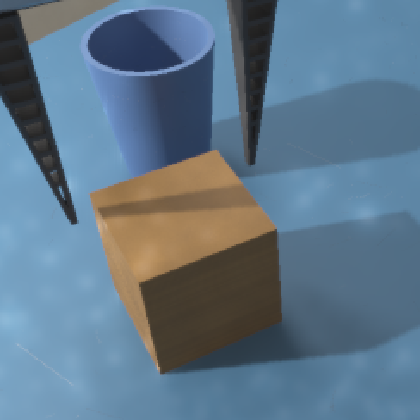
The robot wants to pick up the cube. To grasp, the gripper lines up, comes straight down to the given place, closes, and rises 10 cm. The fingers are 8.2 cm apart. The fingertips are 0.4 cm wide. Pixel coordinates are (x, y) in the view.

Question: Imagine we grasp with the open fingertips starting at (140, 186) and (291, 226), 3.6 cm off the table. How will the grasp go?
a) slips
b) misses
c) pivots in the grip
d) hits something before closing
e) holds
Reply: a
